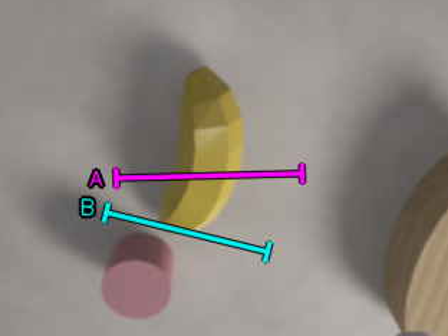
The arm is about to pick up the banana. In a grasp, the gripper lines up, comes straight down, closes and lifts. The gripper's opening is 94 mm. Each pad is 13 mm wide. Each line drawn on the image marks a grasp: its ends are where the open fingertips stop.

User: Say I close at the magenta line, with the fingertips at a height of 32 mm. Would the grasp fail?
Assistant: Yes.
